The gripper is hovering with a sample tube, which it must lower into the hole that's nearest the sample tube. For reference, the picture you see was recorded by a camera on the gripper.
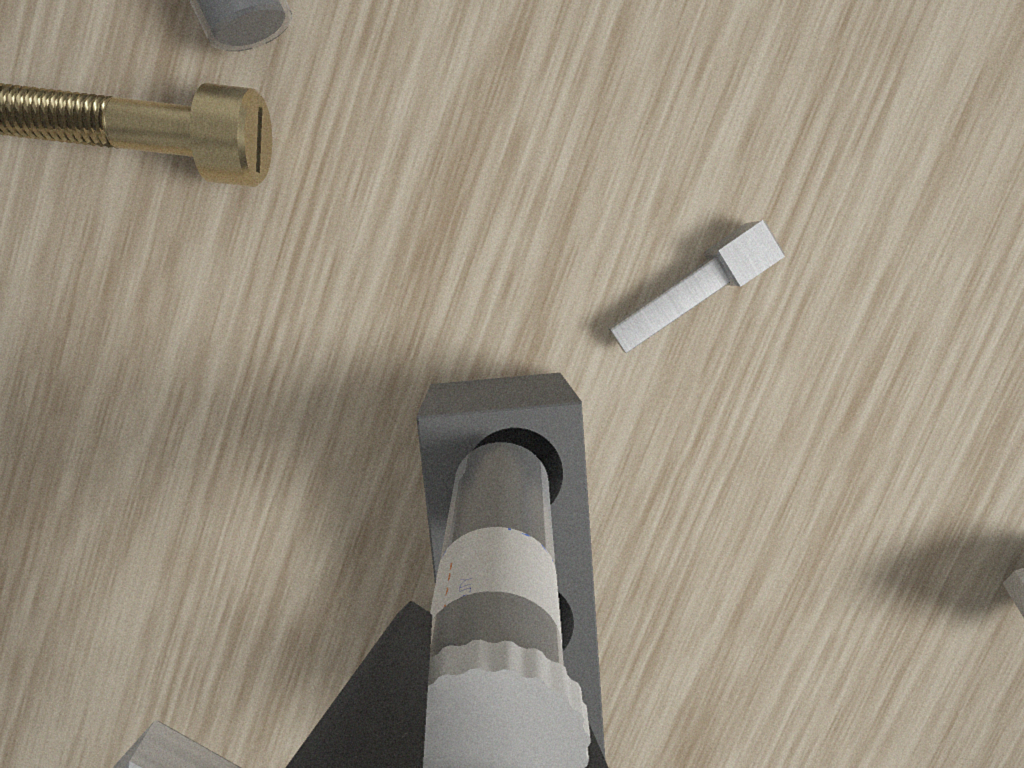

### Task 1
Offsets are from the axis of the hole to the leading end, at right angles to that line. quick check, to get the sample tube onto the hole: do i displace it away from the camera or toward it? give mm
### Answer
toward the camera, 0.6 mm
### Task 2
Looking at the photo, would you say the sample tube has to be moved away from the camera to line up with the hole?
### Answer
No
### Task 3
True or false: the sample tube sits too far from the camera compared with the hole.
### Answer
True
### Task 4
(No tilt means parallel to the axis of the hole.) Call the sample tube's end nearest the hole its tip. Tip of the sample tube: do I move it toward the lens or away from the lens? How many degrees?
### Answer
Away from the lens, 11°
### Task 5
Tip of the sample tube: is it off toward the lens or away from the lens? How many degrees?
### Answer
Toward the lens, 11°
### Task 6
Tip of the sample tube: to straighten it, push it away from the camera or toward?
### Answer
Away
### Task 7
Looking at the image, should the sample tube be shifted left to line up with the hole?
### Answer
No
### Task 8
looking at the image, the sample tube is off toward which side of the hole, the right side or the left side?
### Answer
the left side
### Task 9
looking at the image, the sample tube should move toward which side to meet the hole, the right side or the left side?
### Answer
the right side
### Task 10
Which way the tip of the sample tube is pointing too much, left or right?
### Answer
It points too much to the right.
